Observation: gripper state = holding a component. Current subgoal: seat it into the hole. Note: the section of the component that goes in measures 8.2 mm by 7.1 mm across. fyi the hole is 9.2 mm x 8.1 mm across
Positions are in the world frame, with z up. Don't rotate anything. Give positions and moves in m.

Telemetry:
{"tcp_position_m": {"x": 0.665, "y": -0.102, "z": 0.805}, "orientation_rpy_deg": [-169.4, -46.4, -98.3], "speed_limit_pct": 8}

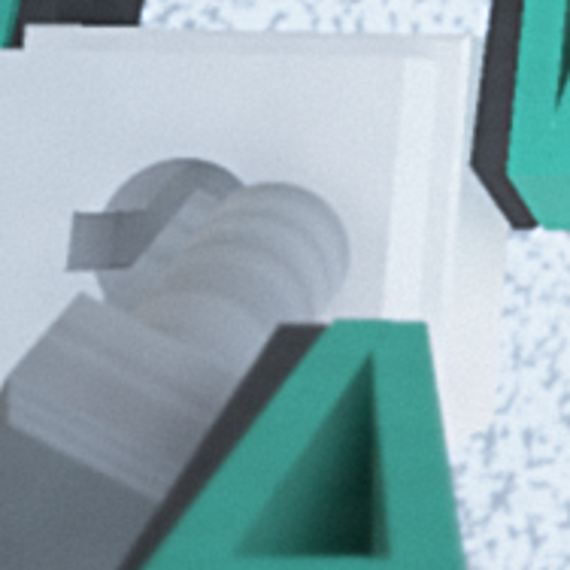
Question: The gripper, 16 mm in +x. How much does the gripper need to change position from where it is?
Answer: {"x": 0.016, "y": 0.000, "z": 0.000}
